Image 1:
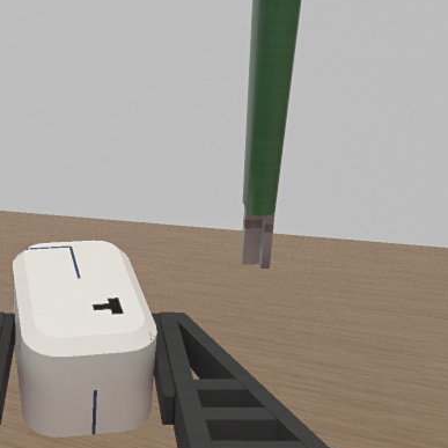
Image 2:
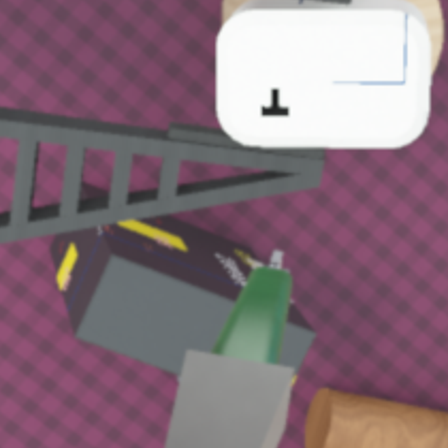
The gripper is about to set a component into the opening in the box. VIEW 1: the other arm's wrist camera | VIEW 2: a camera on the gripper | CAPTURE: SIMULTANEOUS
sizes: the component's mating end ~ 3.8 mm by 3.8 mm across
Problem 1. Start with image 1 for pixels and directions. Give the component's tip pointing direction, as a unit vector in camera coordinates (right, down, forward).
[0.02, 0.91, 0.42]
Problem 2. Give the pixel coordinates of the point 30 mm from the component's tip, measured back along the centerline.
(270, 69)
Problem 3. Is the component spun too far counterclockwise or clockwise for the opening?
Clockwise
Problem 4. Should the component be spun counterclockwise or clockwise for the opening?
Counterclockwise
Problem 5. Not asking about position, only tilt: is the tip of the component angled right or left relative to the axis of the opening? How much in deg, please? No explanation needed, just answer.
right, 2°
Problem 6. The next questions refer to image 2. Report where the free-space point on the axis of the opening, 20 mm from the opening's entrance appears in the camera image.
(263, 134)
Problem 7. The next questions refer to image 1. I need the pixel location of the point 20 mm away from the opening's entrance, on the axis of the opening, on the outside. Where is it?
(112, 183)
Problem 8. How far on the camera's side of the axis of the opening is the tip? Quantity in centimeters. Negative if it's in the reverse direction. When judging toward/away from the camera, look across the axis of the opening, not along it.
-0.76
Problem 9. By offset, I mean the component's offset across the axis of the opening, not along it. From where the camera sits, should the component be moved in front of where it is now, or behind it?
in front
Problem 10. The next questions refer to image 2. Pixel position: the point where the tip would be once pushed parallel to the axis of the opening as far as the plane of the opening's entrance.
(279, 251)
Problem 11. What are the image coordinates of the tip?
(276, 263)
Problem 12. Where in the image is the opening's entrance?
(275, 102)
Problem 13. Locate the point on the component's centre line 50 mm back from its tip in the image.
(236, 387)
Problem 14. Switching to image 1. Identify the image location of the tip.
(253, 262)
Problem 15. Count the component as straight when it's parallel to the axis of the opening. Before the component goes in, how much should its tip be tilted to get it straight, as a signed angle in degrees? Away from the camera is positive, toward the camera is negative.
-2°
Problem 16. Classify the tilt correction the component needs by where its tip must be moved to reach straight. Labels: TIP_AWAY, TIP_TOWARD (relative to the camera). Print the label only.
TIP_TOWARD
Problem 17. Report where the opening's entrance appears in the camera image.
(107, 306)
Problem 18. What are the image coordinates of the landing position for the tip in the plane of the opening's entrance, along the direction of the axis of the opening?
(249, 294)
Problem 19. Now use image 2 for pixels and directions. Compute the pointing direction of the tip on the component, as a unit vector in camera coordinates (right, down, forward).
[0.17, -0.22, 0.96]
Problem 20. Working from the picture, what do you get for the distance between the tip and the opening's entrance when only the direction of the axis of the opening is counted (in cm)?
0.56 cm
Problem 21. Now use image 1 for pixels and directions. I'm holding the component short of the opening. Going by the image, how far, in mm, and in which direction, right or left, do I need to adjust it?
20.9 mm, left
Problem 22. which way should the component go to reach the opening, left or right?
left
